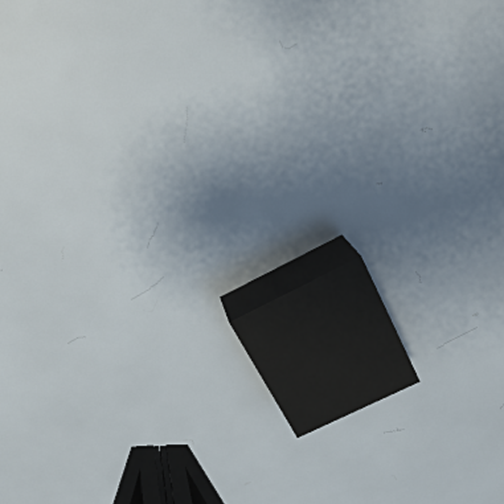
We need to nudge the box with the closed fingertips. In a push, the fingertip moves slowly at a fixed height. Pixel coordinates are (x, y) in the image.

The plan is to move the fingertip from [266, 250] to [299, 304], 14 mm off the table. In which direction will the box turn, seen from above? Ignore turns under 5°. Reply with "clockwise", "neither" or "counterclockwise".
neither
